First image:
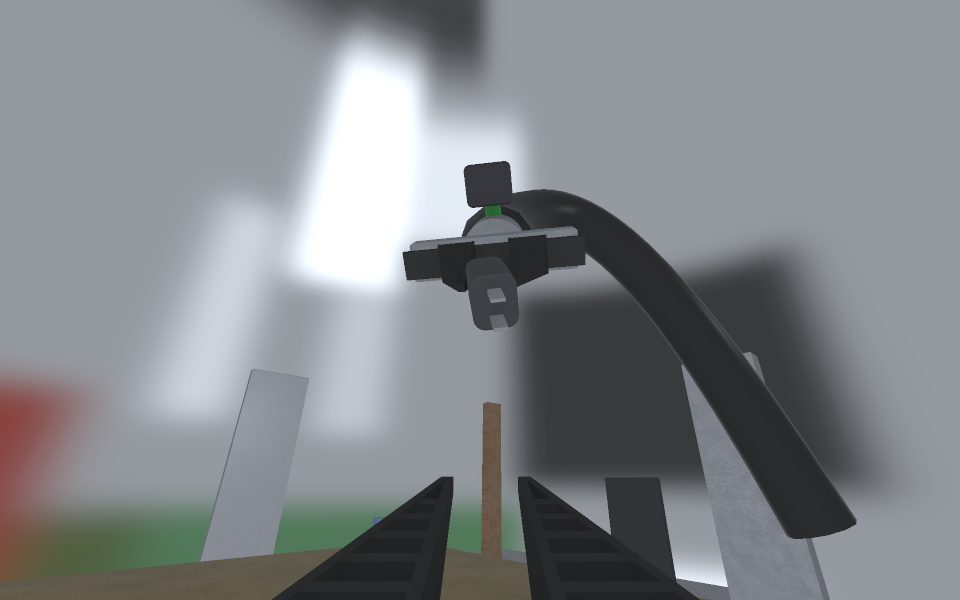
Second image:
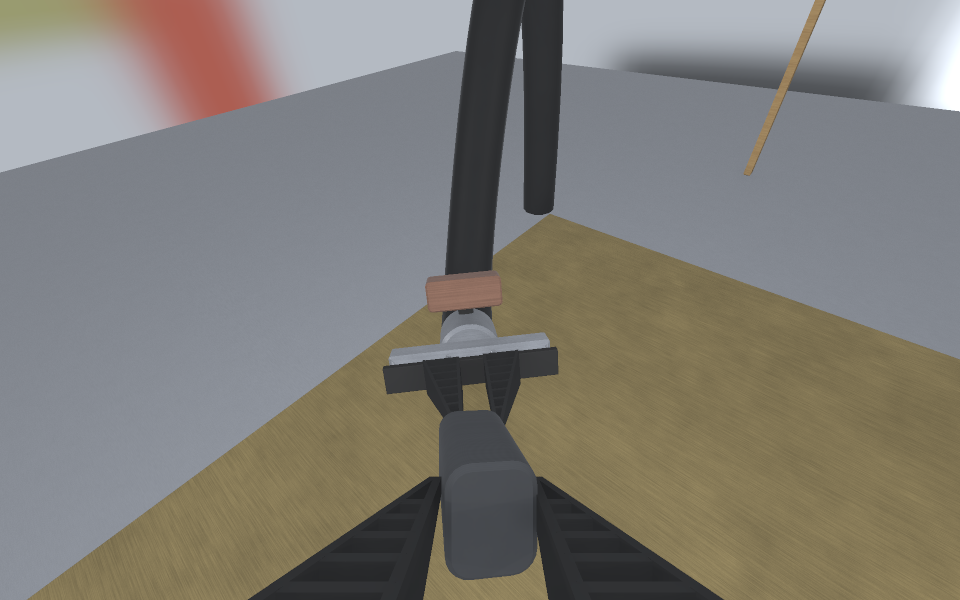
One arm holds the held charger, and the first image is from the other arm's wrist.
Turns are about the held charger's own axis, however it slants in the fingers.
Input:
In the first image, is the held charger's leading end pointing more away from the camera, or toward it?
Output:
Toward
